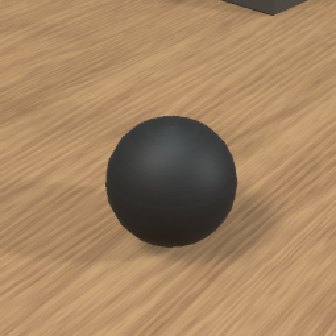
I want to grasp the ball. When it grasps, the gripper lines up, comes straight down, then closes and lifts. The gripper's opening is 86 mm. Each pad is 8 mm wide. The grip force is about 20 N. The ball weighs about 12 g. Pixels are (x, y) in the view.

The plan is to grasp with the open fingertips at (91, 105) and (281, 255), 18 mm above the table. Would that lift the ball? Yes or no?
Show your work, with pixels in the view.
Way in: clear.
The fingers overlap it by 16 mm from their tips.
Width at the pads: 33 mm
Once gripped, the pads press on it about 10° from head-on.
Weight: about 12 g
Center of mass: (171, 181), 3 mm horizontally from the middle of where it's gripped
The pads can hold that.
Answer: Yes
